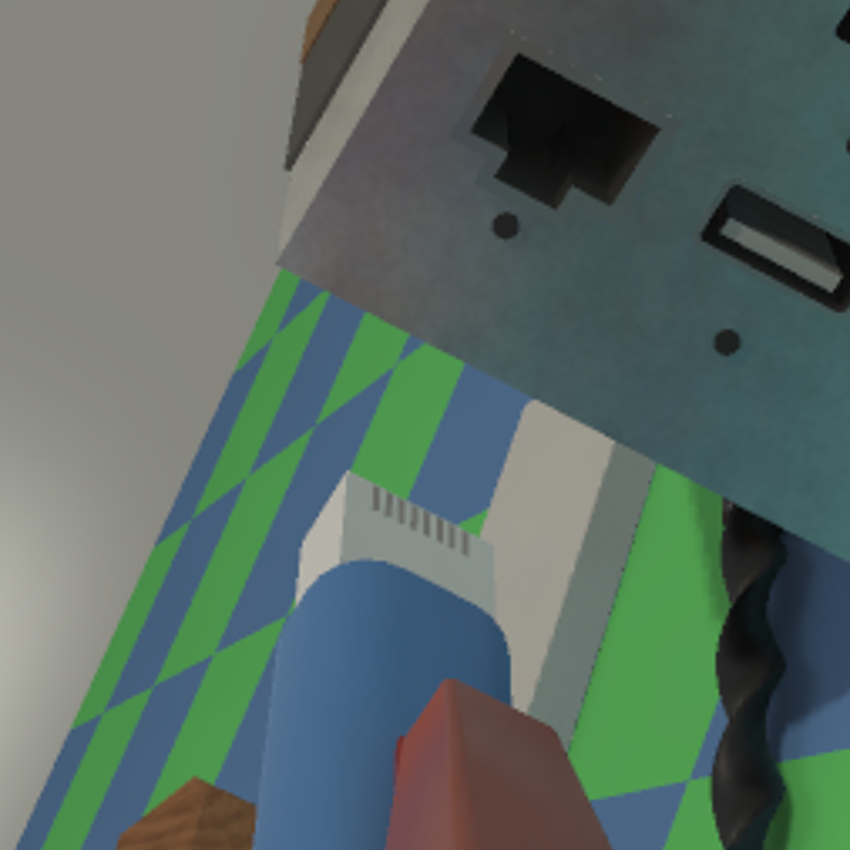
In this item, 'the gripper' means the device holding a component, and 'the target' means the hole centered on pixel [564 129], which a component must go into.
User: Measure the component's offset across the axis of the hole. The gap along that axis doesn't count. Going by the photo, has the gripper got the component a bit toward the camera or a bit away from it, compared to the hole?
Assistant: A bit away from the camera, 23 mm.
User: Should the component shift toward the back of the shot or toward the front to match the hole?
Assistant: Toward the front
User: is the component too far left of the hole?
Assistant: yes
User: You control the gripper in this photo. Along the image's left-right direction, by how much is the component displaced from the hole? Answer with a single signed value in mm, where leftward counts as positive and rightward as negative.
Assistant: +13 mm
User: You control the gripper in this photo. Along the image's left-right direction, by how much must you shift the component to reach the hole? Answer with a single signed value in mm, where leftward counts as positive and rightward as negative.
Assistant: -13 mm
